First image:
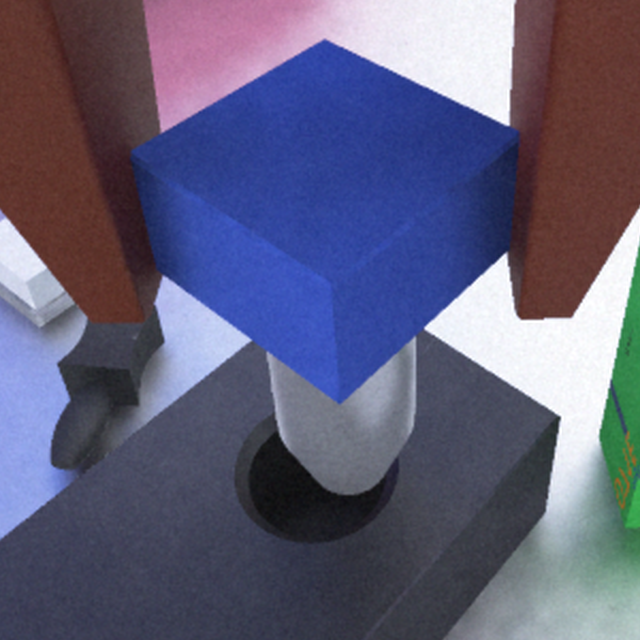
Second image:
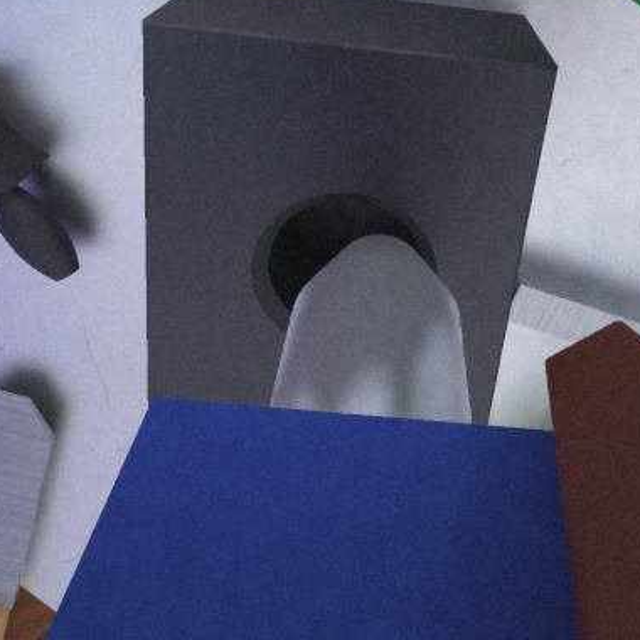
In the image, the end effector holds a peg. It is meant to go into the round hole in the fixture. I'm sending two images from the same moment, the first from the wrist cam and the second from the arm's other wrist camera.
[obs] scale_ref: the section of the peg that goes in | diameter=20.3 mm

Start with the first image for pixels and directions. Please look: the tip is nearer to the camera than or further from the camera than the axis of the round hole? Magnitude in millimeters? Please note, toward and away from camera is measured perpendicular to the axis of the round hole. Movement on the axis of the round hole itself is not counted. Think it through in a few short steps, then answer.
The first image: tip at [349, 460], round hole at [316, 466]
The second image: tip at [379, 273], round hole at [344, 276]
Let g be the gap along the axis, d the offset away from the first image's camera, and s the offset to the right in the first image
s ≈ 5.2 mm
In the first image it looks 0.2 mm out along the axis: 0.55 g + 0.83 d - 0.02 s = 0.2
In the second image it looks -0.9 mm out along the axis: 0.54 g - 0.54 d - 0.65 s = -0.9
Solving: g = 3.0 mm, d = -1.6 mm
=> Nearer, 1.6 mm
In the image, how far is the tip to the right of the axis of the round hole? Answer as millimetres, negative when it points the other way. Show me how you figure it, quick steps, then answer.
Tip at [349, 460], round hole at [316, 466]
Gap along the axis ≈ 3.0 mm
Pushed straight in, it lands at [350, 471]
Its miss has a component of 33.2 px to the right
Scale that way ≈ 6.41 px/mm
Offset = 33.2 / 6.41 = 5.2 mm
=> 5.2
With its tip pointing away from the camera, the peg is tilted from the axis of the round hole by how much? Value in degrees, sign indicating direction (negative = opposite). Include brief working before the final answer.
If it were straight, the peg would be seen about 34° from end-on
It's seen about 34° from end-on
Its back end leans 34 - 34 = 0°
=> 0
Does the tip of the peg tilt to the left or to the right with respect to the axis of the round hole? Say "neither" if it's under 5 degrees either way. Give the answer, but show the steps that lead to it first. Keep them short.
Tip at [349, 460]
50 mm back along its center line: [332, 221]
If it were straight, that would be at [332, 221]
The difference has a component of 0.0 px to the left
At about 8.27 px/mm, that's 0.0 / 8.27 = 0.0 mm
Its back end leans asin(0.0 / 50) = 0° that way
=> neither
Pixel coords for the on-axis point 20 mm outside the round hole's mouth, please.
[308, 386]
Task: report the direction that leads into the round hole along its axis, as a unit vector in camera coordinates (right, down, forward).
[0.00, 0.77, 0.64]
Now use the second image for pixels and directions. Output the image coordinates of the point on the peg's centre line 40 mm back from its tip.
[363, 529]
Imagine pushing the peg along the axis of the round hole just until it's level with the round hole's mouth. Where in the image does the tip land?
[379, 262]
